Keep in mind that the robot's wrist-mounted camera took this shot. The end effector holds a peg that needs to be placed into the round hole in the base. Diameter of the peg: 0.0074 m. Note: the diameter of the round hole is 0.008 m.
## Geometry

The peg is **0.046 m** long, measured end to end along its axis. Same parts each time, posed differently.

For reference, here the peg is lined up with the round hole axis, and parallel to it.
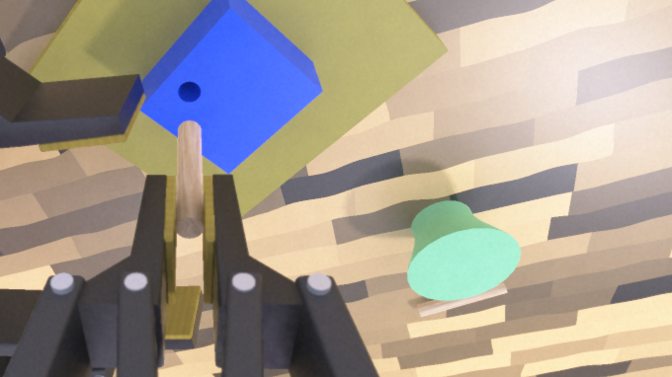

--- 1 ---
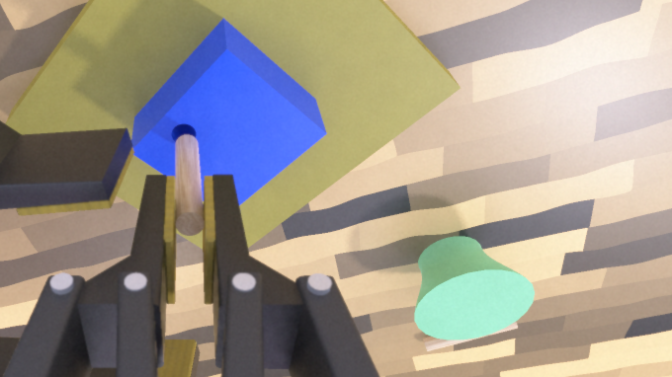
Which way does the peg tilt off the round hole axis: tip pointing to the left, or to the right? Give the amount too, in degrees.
Left, 1°

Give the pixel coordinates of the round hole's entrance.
[183, 134]

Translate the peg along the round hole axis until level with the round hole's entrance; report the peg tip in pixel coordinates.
[186, 139]

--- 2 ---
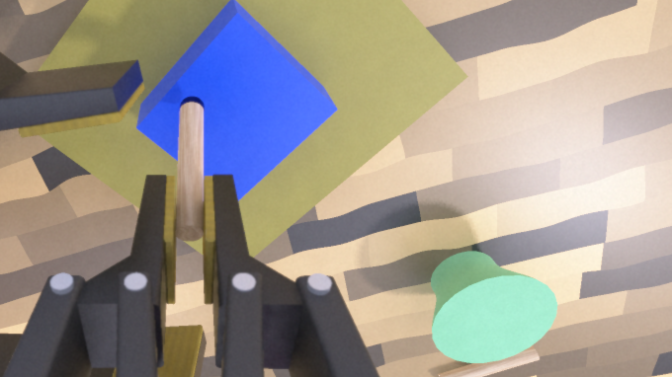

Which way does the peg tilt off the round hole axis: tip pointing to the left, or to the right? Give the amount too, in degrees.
Right, 1°

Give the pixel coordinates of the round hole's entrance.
[192, 108]

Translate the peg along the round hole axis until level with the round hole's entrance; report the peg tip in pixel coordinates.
[191, 103]

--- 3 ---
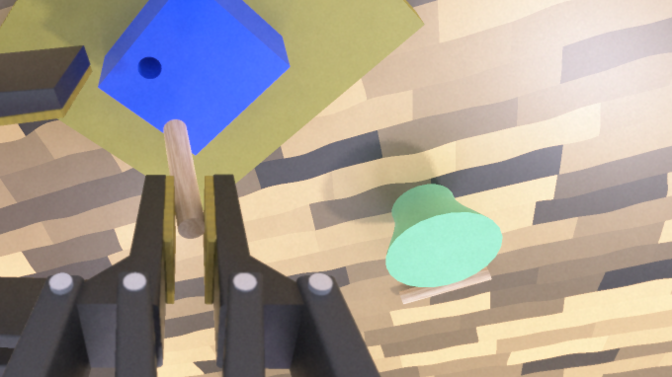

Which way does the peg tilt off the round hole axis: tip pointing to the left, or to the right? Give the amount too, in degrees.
Left, 7°

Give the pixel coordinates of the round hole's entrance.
[149, 68]

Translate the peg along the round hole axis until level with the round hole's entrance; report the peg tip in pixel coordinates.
[176, 94]

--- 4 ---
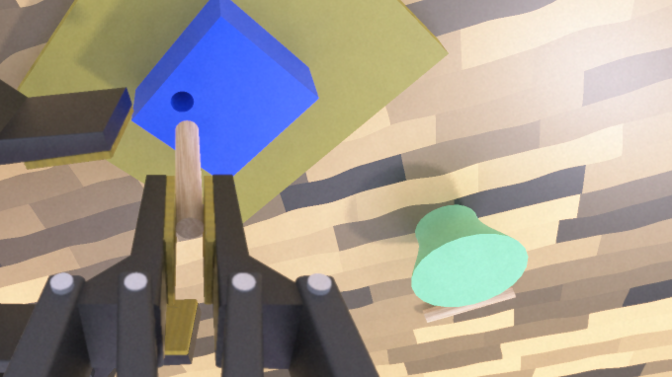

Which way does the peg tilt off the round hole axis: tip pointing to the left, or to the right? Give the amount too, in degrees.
Left, 1°

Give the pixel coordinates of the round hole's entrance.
[182, 101]

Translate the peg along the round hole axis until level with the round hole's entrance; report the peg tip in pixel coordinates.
[187, 101]

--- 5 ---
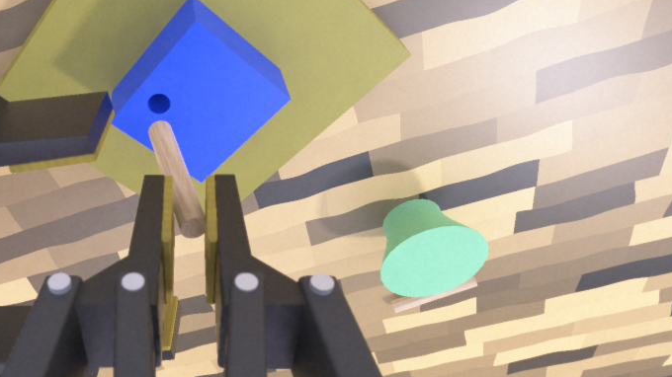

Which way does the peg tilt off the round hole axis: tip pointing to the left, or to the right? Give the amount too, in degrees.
Left, 10°

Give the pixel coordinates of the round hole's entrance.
[159, 103]

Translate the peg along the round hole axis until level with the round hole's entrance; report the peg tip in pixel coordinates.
[158, 94]

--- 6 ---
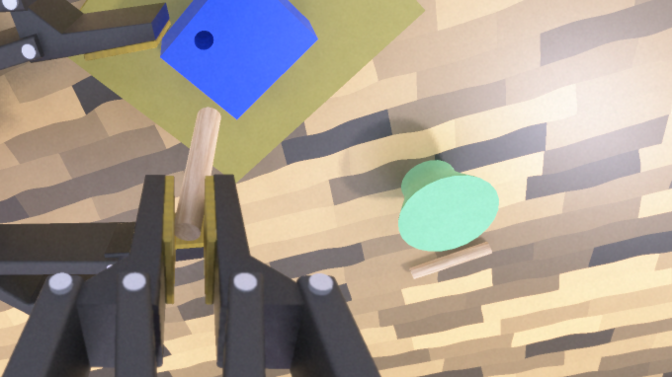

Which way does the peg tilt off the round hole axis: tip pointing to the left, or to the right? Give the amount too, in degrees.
Right, 10°

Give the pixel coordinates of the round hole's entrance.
[203, 40]

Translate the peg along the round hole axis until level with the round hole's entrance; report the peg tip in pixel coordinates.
[204, 36]
